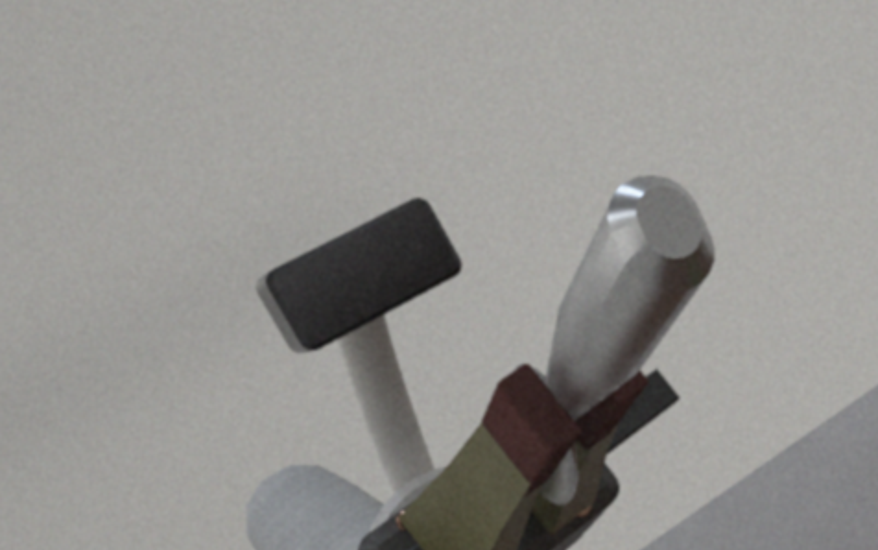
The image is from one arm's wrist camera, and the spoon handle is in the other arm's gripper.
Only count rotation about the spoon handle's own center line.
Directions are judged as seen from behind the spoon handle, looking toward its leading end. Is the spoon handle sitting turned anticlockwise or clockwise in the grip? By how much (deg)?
15° anticlockwise

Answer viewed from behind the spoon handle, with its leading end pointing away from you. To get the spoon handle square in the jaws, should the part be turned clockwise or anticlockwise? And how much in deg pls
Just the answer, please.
15° clockwise

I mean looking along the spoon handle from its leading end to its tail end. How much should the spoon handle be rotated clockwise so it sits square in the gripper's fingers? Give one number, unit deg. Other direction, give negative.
-15
